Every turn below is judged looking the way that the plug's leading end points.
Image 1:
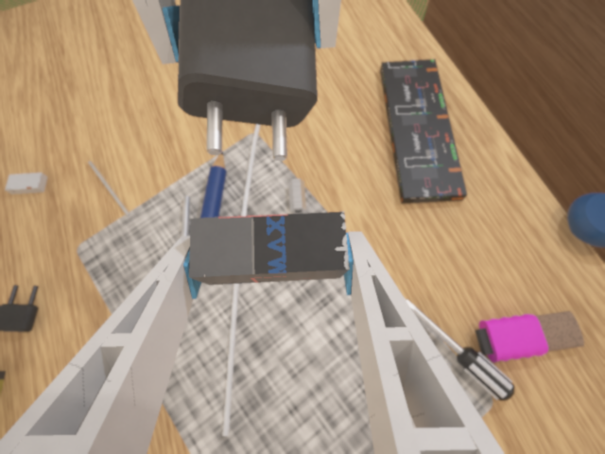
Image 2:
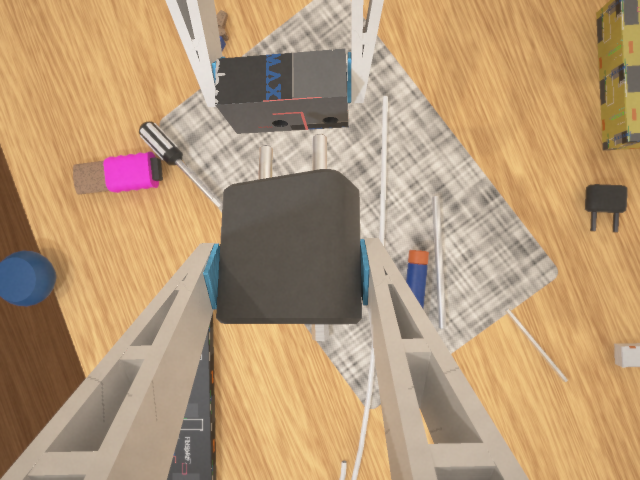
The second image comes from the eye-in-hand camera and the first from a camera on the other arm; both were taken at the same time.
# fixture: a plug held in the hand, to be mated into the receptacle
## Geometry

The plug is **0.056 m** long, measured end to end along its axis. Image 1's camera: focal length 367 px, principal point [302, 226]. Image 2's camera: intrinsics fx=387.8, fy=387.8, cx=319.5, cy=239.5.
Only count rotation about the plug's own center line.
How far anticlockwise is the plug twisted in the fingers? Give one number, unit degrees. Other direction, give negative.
22.9
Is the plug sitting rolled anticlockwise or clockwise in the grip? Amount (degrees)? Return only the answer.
anticlockwise, 22.9°
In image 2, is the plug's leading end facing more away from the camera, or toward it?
away
